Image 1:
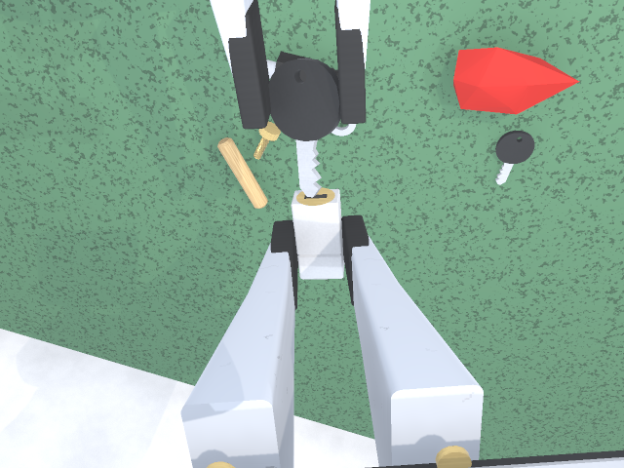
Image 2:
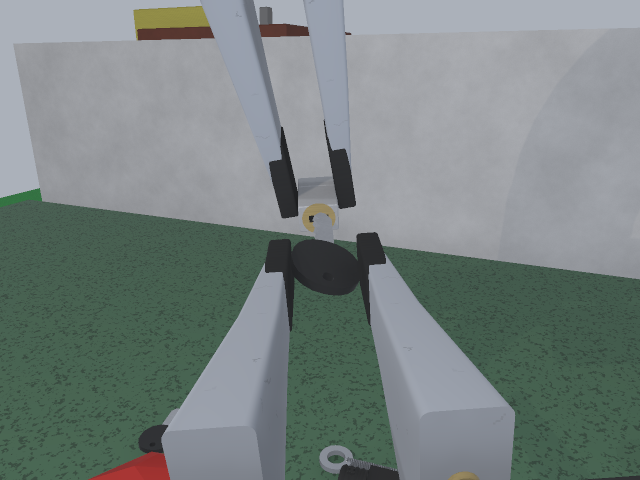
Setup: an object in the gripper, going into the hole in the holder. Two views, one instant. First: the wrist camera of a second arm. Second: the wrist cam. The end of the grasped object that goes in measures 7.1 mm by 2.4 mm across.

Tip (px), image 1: x=311, y=195
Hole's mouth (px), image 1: x=315, y=196
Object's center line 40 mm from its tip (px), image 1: x=302, y=69
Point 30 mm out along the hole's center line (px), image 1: x=307, y=108
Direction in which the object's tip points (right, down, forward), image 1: [0.07, 0.92, 0.39]
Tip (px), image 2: x=321, y=215
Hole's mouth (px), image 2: x=318, y=218
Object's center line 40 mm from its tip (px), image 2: x=326, y=284
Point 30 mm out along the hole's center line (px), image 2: x=322, y=256
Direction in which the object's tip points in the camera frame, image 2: [-0.04, -0.60, 0.80]
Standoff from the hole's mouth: 1 mm
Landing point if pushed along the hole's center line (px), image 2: x=321, y=213
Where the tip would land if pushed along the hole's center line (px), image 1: x=311, y=199
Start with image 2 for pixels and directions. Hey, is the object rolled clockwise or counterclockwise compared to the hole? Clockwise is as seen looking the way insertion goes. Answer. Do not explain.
Clockwise
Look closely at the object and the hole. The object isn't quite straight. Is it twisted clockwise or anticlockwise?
clockwise
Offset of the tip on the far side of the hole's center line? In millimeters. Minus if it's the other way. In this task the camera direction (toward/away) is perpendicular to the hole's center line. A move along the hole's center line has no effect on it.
-2
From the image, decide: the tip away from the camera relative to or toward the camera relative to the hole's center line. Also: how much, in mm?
Toward, 2 mm
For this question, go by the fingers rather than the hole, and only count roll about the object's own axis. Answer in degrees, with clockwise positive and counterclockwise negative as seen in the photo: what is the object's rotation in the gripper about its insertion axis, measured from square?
+21°
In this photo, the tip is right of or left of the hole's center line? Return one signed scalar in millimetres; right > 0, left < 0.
+1
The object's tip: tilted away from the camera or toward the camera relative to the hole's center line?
Toward
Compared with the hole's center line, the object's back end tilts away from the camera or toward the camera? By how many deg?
Away, 9 degrees
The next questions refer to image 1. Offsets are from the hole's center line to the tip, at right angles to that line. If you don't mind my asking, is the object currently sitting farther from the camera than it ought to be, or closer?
closer
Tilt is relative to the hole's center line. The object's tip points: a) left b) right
a
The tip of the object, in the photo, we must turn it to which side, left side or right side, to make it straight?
right
